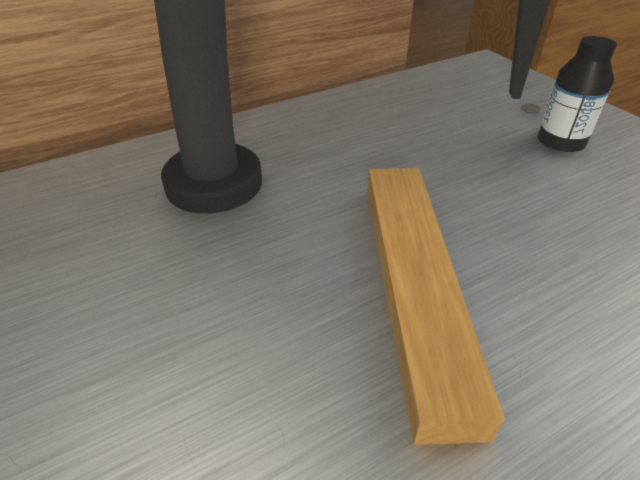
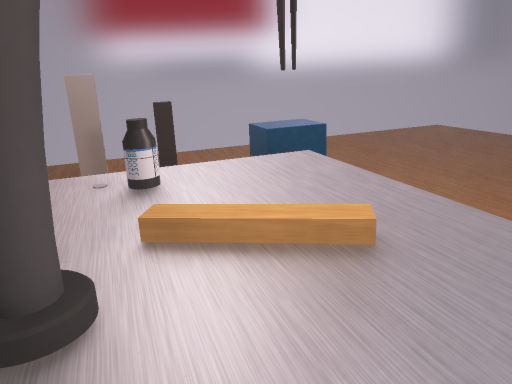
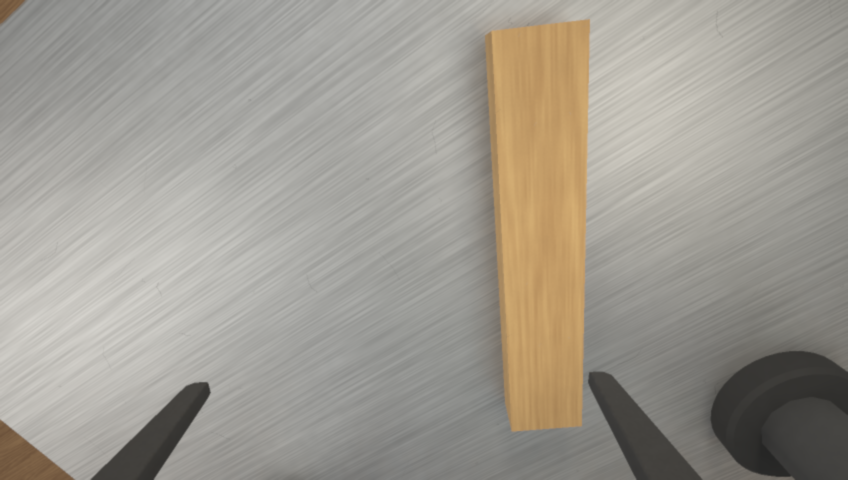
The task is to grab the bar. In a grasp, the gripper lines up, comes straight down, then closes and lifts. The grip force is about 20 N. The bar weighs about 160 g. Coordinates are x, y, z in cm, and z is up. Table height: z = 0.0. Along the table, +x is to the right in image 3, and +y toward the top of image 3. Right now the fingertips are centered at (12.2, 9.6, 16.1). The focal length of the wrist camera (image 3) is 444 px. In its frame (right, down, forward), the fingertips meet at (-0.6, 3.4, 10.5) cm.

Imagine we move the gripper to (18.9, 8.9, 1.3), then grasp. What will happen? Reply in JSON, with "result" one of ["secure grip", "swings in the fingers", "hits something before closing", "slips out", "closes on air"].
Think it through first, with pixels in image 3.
Open fingertips: (455, 223) and (618, 217)
Their height above the table: 1.3 cm
Way in: clear.
The fingers overlap it by 1.3 cm from their tips.
Width at the pads: 4.3 cm
Once gripped, the pads press on it head-on.
Weight: about 160 g
Center of mass: (538, 251), 1.9 cm horizontally from the middle of where it's gripped
The pads can hold that.
Answer: {"result": "secure grip"}

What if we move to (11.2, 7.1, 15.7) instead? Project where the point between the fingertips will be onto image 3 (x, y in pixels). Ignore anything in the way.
(360, 450)

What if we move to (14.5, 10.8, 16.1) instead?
(495, 342)

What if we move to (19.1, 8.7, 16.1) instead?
(679, 415)

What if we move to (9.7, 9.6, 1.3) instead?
(368, 207)

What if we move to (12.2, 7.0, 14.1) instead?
(403, 412)

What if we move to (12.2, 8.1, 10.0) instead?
(408, 311)

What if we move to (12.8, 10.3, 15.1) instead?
(423, 335)
